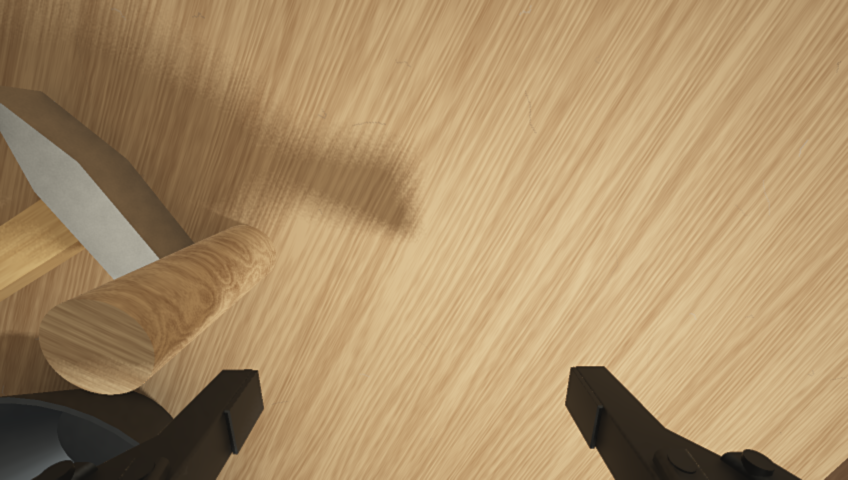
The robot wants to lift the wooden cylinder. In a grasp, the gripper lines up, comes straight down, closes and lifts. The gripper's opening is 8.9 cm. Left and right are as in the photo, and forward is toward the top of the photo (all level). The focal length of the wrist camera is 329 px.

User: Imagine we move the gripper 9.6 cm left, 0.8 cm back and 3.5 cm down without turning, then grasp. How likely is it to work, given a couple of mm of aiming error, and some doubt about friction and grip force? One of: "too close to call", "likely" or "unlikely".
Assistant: unlikely

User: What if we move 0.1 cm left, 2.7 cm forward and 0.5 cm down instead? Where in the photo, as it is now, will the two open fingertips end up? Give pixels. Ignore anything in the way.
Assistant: [253, 296] and [565, 295]

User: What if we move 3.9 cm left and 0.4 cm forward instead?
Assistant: [119, 380] and [434, 377]

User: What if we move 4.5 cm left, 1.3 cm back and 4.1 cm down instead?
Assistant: [200, 347] and [415, 345]

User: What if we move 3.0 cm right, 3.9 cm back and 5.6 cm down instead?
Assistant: [387, 372] and [567, 370]
